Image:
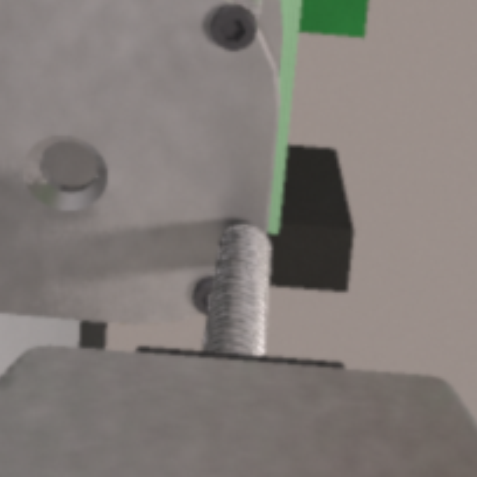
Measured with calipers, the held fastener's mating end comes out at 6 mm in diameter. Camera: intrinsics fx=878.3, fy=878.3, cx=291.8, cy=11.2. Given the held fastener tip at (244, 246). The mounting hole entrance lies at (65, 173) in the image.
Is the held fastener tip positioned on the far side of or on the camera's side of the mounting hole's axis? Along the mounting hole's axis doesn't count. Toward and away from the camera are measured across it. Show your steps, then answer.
Leading end at (244, 246), mounting hole at (65, 173)
Gap along the axis ≈ 1.5 mm
Pushed straight in, it lands at (245, 239)
Its miss has a component of 17.6 px away from the camera
Scale that way ≈ 7.89 px/mm
Offset = 17.6 / 7.89 = 2.2 mm
So: Far side
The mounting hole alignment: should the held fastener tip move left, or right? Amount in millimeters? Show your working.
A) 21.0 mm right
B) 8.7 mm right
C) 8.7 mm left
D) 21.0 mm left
Leading end at (244, 246), mounting hole at (65, 173)
Gap along the axis ≈ 1.5 mm
Pushed straight in, it lands at (245, 239)
Its miss has a component of 190.8 px right
Scale that way ≈ 9.08 px/mm
Offset = 190.8 / 9.08 = 21.0 mm
So: D
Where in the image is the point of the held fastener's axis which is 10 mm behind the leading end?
(238, 304)
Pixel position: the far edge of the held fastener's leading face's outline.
(237, 267)
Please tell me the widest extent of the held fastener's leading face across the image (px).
52
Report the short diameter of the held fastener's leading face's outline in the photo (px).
45
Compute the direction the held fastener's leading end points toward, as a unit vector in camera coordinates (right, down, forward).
[0.01, -0.32, 0.95]
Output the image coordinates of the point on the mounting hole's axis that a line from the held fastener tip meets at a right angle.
(61, 180)
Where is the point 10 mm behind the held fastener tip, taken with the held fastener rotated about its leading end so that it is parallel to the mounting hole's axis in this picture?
(238, 304)
